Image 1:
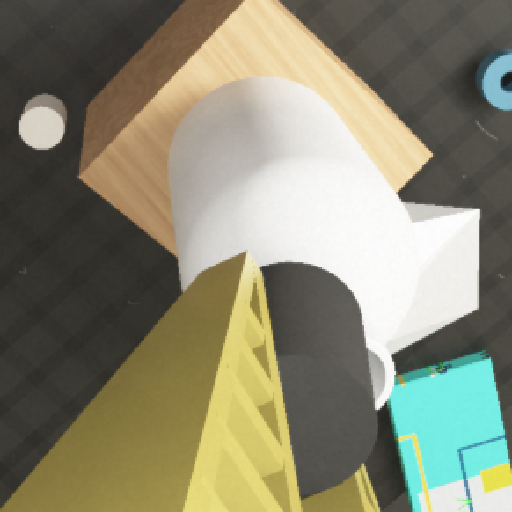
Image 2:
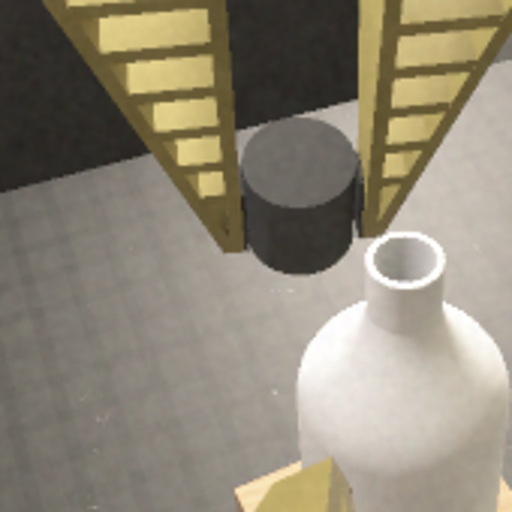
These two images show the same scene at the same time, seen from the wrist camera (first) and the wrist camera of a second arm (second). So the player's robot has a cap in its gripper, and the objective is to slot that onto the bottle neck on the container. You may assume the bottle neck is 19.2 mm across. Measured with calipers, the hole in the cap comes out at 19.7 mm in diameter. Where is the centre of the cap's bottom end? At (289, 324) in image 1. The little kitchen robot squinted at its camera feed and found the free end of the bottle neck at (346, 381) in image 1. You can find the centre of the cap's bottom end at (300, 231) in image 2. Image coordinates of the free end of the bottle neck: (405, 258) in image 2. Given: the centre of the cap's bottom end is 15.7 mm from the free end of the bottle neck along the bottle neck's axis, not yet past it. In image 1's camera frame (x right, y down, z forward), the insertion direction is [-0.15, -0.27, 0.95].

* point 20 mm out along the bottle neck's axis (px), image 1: (371, 443)
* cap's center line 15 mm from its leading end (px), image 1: (291, 379)
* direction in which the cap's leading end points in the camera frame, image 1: [0.00, -0.36, 0.93]
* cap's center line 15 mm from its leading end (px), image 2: (299, 192)
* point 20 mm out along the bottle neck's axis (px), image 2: (406, 199)
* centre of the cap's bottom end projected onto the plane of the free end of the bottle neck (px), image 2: (303, 277)
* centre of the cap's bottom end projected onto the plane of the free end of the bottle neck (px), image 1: (276, 283)

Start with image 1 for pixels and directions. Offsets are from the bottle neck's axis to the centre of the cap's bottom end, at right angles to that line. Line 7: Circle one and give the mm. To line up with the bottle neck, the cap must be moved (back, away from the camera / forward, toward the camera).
Back, away from the camera, 24.4 mm

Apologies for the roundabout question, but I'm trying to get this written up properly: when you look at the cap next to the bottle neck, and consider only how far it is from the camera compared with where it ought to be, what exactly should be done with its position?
Move it farther from the camera

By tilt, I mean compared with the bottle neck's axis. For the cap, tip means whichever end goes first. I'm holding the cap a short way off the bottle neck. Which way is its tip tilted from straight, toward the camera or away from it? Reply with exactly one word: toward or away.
toward

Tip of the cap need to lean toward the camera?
No

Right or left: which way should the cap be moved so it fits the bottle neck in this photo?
right

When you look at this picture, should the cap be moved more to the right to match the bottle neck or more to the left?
right

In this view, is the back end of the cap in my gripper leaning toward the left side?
Yes
